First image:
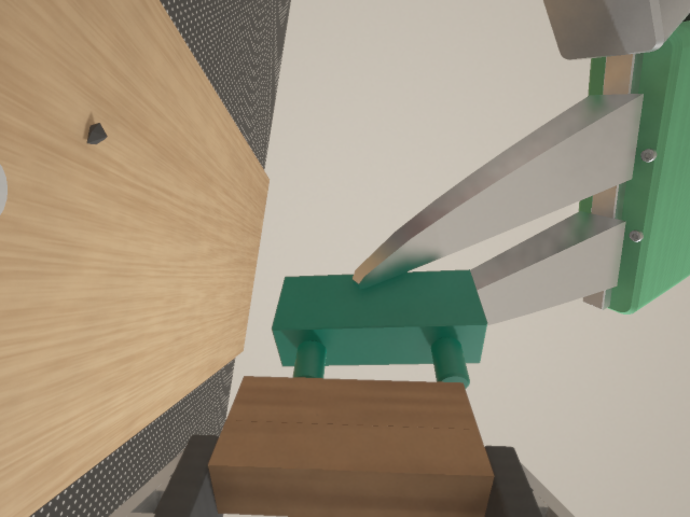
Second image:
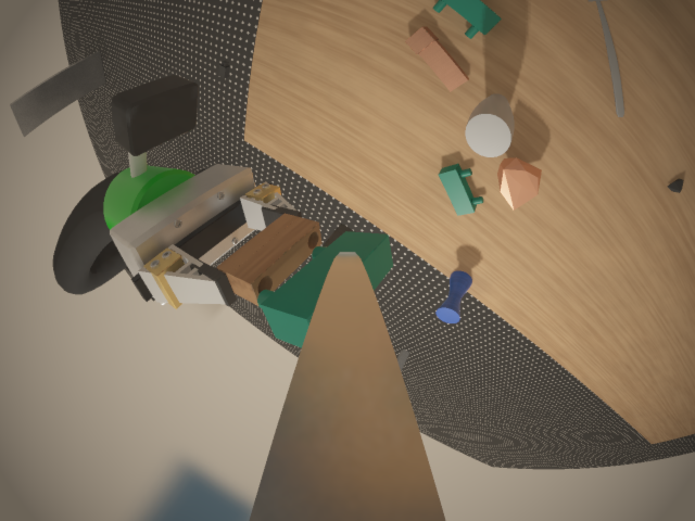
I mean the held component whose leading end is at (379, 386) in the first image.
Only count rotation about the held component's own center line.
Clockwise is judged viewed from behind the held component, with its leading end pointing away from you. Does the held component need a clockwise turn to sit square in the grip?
yes
